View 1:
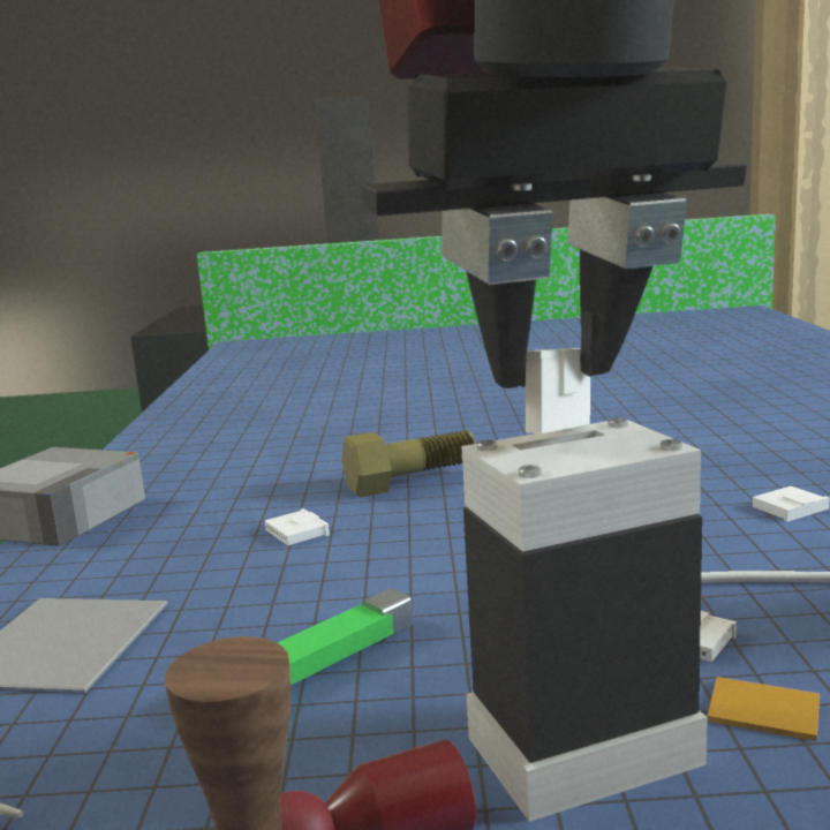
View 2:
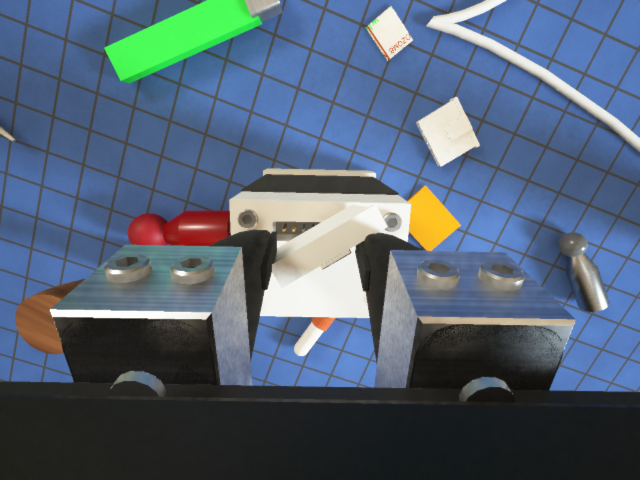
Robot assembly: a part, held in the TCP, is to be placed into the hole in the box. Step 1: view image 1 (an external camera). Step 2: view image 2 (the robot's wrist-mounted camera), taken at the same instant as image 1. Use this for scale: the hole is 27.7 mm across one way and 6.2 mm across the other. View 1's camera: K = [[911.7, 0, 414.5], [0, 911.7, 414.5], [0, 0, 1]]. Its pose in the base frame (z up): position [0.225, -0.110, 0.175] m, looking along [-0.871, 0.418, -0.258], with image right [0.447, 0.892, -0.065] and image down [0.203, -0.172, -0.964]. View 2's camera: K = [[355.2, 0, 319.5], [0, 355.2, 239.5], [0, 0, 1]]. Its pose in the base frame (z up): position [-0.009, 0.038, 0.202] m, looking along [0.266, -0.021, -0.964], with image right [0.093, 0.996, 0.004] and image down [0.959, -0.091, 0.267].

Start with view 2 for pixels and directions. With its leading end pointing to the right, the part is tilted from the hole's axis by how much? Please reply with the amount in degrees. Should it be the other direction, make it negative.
-6
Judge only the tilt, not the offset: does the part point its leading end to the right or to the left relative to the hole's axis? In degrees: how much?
6 degrees left
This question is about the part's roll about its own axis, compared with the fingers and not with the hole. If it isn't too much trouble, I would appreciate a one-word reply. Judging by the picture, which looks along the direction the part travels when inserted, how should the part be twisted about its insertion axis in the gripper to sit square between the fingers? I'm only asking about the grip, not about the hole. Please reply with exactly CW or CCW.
CW
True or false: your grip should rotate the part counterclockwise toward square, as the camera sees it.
False
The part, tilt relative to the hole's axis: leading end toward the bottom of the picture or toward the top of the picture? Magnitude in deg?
8 degrees down
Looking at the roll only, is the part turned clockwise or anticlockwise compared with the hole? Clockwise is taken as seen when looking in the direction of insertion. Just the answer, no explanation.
anticlockwise
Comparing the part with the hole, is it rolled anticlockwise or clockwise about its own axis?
anticlockwise
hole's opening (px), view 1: (558, 439)
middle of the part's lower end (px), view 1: (558, 428)
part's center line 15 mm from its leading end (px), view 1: (558, 376)
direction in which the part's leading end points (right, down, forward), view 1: [0.01, 1.00, 0.09]
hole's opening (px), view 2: (318, 232)
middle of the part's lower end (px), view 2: (318, 234)
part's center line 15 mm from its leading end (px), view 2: (324, 241)
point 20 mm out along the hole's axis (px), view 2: (317, 251)
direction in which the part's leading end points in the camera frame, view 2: [-0.11, -0.13, 0.98]
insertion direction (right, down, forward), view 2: [0.00, -0.27, 0.96]
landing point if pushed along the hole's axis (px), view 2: (318, 232)
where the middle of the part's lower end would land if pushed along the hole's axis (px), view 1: (558, 439)
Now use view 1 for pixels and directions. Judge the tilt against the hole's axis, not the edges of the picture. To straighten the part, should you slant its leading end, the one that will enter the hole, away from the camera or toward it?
away
